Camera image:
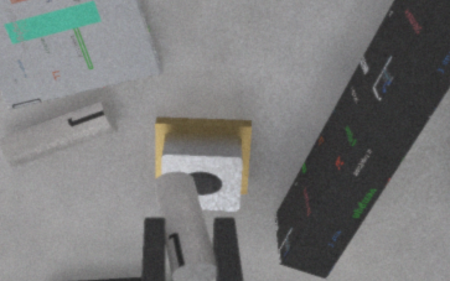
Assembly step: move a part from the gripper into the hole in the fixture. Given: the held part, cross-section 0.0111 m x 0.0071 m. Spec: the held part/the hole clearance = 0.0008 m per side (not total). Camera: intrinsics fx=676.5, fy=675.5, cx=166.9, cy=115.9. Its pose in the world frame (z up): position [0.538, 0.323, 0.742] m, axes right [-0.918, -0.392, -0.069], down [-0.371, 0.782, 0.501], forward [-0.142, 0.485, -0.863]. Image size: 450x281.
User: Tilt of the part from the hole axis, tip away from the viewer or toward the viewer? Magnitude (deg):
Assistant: 0 deg
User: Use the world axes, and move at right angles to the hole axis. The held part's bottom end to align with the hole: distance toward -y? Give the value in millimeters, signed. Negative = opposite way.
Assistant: -4.6
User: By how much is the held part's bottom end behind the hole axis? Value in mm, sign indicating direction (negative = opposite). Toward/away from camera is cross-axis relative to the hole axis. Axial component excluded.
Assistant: -7.9
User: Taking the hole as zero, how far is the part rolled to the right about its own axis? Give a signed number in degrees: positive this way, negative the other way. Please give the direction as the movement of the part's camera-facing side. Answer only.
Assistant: 0
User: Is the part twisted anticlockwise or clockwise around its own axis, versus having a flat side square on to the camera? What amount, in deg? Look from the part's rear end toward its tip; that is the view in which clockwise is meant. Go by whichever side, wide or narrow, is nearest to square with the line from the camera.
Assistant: Clockwise, 11 deg
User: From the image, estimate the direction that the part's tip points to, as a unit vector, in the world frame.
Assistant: [0.19, 0.06, -0.98]
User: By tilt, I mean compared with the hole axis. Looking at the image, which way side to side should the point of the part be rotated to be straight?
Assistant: Right
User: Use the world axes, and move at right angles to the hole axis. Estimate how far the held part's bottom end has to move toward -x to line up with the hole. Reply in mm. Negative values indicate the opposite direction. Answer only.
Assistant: 10.2
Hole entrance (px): (201,183)
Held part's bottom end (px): (173,181)
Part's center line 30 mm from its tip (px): (191,255)
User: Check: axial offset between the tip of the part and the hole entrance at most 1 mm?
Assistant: No
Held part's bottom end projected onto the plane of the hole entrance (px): (176,159)
